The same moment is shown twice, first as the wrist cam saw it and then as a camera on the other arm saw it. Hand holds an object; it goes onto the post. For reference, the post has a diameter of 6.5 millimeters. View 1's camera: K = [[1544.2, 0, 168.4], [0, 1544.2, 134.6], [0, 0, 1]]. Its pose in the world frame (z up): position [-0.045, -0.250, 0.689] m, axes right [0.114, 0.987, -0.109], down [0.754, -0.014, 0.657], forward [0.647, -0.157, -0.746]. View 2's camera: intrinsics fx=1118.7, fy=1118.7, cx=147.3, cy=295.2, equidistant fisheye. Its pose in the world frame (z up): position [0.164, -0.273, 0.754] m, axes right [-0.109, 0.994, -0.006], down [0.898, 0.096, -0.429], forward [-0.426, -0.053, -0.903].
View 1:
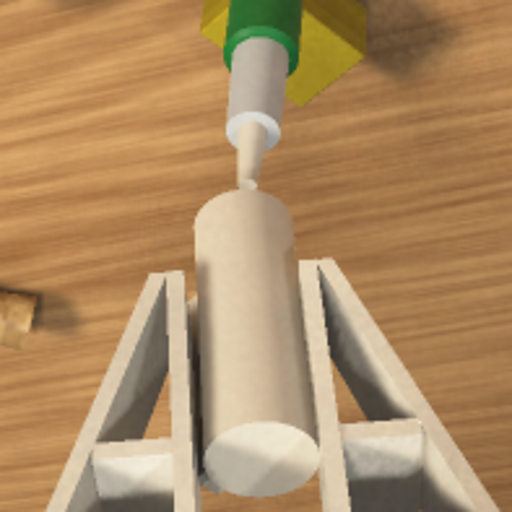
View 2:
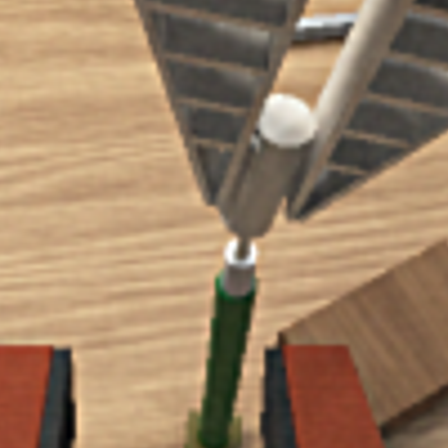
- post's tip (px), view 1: [247, 185]
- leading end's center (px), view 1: [243, 224]
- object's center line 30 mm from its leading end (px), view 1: [261, 458]
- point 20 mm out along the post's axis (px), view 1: [232, 330]
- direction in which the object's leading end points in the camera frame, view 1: [-0.02, -0.62, 0.78]
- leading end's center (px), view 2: [246, 216]
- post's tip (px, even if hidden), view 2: [244, 232]
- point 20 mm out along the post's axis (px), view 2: [252, 175]
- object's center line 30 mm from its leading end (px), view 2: [284, 120]
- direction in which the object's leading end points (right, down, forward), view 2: [-0.13, 0.44, 0.89]
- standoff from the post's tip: 5.9 mm
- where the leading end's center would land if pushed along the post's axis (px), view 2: [244, 231]
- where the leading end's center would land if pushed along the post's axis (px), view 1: [247, 185]
